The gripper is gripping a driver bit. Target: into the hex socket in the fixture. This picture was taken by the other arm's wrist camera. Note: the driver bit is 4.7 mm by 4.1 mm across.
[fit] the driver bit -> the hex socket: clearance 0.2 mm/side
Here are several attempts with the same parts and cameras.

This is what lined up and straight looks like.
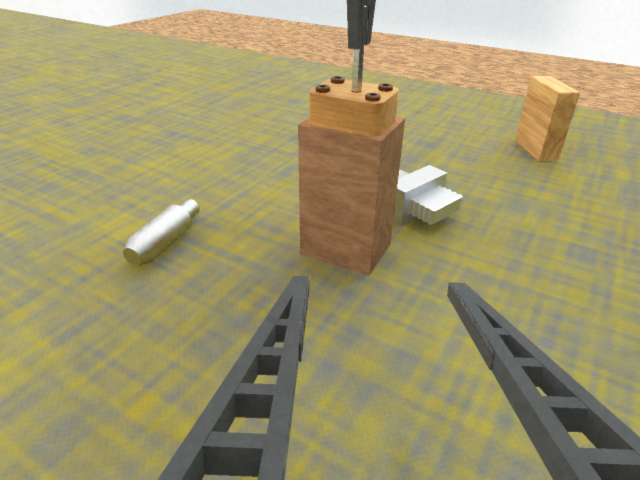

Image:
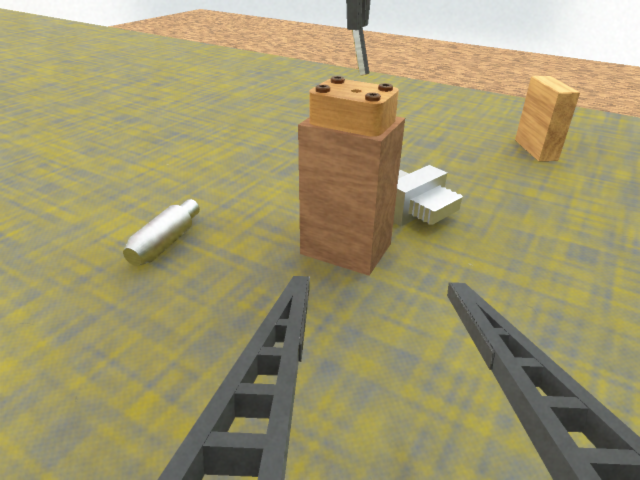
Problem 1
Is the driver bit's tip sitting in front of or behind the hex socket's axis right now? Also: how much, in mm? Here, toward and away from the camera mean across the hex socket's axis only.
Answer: 1 mm in front
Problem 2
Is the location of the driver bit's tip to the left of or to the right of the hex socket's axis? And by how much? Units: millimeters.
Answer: 3 mm right
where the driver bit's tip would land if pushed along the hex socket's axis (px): (363,92)

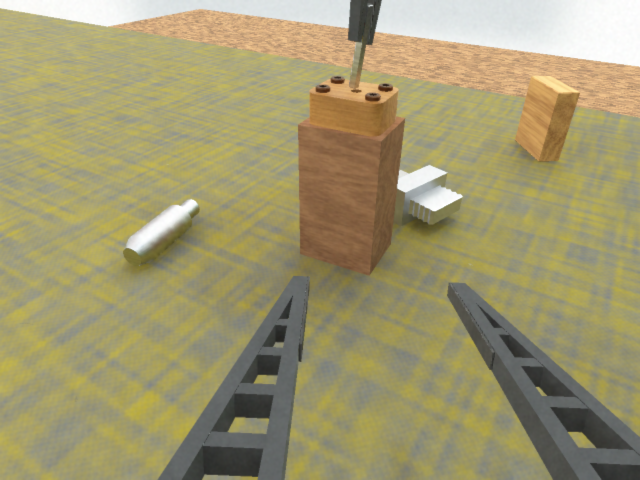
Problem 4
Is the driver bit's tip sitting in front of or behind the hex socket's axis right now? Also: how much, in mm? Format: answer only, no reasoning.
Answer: 3 mm behind
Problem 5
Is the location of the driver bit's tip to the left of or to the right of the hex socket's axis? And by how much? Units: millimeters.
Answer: 1 mm left
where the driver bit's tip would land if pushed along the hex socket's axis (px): (353,89)

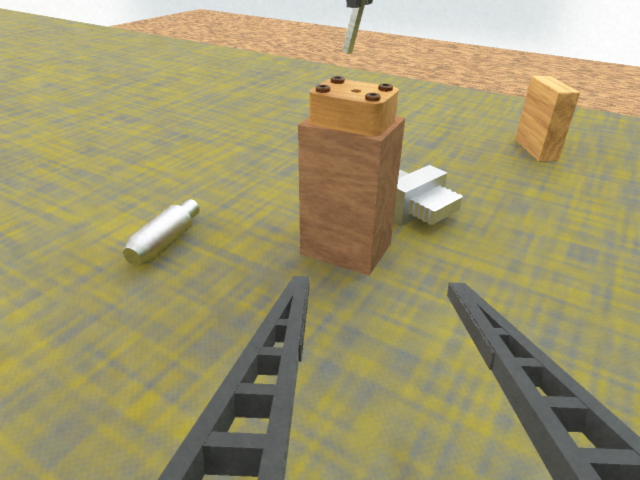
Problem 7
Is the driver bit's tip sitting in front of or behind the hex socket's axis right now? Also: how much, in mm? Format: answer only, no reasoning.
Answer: 1 mm in front
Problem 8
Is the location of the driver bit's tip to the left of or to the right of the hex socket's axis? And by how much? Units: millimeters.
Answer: 5 mm left
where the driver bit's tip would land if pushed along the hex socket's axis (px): (345,91)

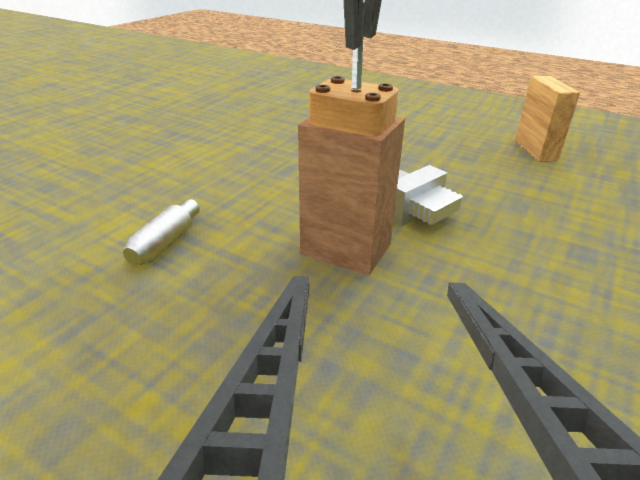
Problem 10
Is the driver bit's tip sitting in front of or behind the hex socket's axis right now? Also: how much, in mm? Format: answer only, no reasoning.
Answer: 0 mm
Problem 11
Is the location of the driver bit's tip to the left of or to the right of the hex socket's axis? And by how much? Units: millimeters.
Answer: 0 mm
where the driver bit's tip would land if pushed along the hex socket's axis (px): (356,91)

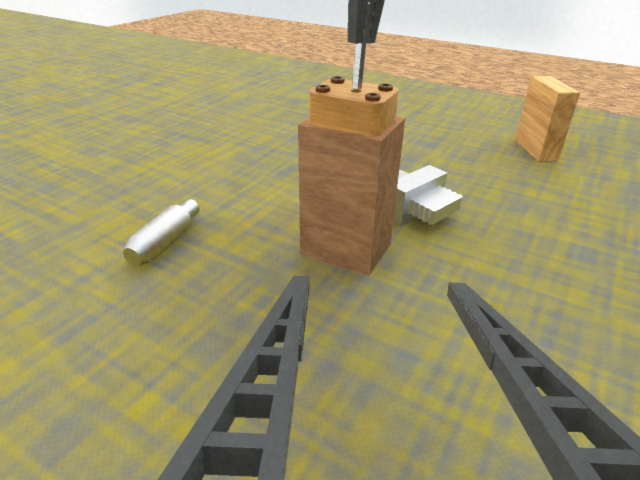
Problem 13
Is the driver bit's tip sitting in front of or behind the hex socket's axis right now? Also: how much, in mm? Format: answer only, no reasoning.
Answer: 0 mm
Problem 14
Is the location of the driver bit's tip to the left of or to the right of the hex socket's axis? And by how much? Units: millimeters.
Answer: 0 mm
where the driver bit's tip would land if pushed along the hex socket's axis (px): (356,91)

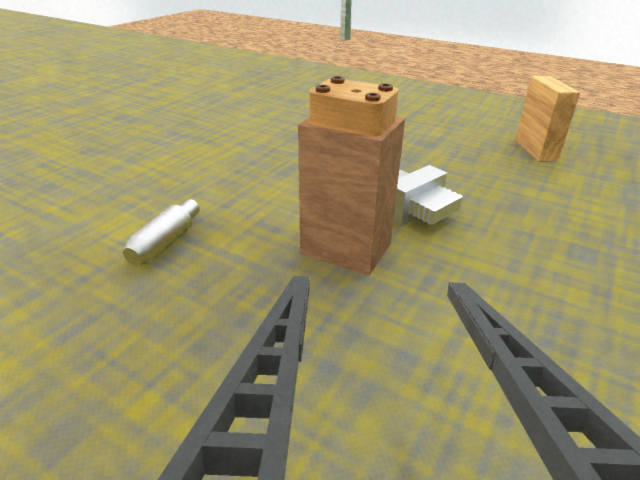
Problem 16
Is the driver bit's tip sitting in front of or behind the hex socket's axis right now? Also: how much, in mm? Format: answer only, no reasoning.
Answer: 1 mm behind
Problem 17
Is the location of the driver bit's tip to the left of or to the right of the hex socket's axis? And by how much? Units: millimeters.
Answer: 6 mm left
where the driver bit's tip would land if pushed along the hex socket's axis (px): (343,89)

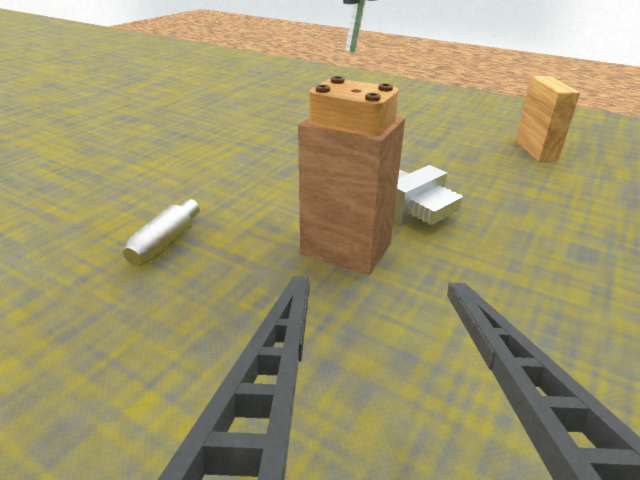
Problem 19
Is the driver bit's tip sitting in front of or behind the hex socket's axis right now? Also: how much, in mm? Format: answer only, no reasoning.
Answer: 2 mm in front
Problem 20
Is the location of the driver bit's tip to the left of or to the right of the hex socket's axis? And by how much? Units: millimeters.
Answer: 3 mm left
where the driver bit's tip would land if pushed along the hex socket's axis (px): (348,92)
